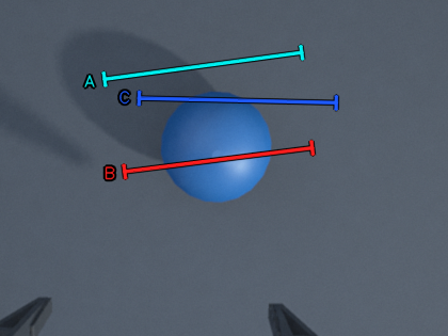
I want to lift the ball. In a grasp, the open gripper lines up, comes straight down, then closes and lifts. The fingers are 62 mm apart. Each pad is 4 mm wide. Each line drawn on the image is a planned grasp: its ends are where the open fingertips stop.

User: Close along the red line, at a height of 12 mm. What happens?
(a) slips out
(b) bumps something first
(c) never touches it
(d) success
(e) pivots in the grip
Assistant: d
